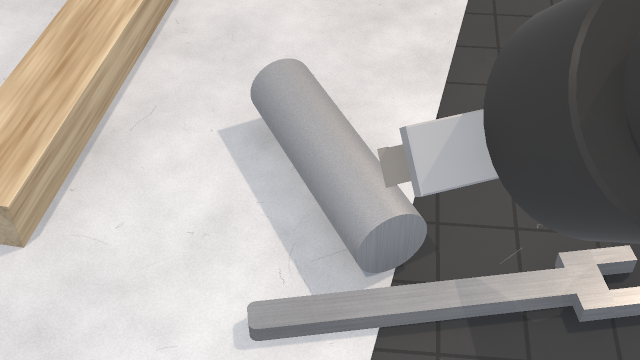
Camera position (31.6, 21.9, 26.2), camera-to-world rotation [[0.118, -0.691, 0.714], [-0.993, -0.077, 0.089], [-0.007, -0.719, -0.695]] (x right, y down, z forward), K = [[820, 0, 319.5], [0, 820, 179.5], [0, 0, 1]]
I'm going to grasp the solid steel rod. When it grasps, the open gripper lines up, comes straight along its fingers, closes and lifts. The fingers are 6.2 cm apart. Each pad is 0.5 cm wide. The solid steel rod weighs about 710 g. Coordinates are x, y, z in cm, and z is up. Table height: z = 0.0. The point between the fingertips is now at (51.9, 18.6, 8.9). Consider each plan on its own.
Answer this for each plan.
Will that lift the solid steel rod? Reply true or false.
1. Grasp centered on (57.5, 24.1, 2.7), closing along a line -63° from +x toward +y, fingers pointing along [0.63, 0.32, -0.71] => false
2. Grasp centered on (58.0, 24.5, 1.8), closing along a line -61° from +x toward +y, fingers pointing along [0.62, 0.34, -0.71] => true
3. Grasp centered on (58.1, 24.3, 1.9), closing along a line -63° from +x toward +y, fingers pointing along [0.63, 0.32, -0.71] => true
